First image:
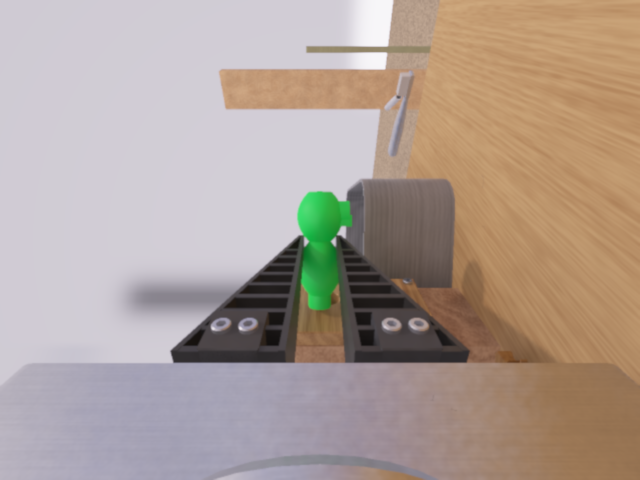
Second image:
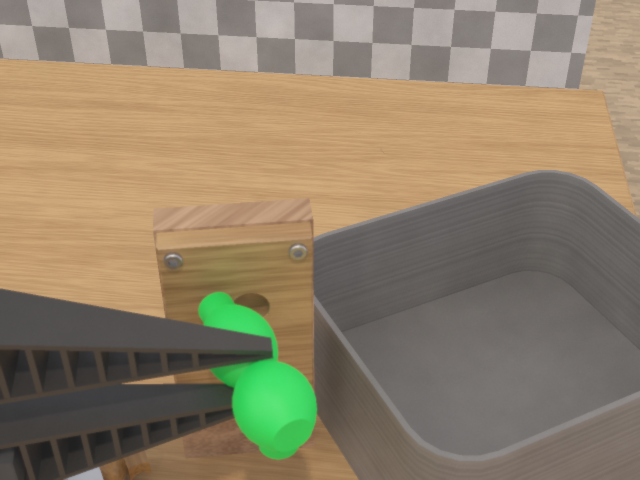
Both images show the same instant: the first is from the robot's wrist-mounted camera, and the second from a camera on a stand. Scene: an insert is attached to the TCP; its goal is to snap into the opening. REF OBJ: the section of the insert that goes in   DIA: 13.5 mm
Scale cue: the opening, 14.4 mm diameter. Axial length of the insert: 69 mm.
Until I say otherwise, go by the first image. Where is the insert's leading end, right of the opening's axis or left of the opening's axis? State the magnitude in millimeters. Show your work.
Leading end at [319, 306], opening at [328, 298]
Gap along the axis ≈ 3.3 mm
Pushed straight in, it lands at [319, 311]
Its miss has a component of 8.3 px left
Scale that way ≈ 1.59 px/mm
Offset = 8.3 / 1.59 = 5.2 mm
Answer: left, 5.2 mm
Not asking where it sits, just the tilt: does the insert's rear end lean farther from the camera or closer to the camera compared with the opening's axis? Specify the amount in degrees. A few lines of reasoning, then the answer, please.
If it were straight, the insert would be seen about 53° from end-on
It's seen about 73° from end-on
Its rear end leans 73 - 53 = 20° farther from the camera, so its leading end points closer to the camera
Answer: farther, 20 degrees
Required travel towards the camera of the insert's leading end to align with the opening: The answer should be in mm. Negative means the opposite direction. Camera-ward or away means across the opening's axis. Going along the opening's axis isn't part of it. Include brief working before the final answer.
The first image: leading end at [319, 306], opening at [328, 298]
The second image: leading end at [214, 305], opening at [250, 307]
Let g be the gap along the axis, d the offset away from the first image's camera, and s the offset to the right in the first image
s ≈ -5.2 mm
In the first image it looks -5.2 mm out along the axis: 0.81 g + 0.58 d + 0.01 s = -5.2
In the second image it looks -13.3 mm across the axis (right is positive): 1.0 d - 0.03 s = -13.3
Solving: g = 3.3 mm, d = -13.5 mm
Answer: -13.5
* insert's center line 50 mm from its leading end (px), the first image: [320, 223]
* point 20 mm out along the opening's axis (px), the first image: [328, 271]
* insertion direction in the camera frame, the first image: [0.00, 0.91, 0.42]
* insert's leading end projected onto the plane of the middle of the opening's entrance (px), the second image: [214, 299]
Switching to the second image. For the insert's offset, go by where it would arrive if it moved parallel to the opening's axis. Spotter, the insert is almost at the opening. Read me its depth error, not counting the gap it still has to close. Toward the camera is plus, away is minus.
+5.3 mm
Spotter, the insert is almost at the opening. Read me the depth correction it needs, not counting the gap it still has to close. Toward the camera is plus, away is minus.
-5.3 mm
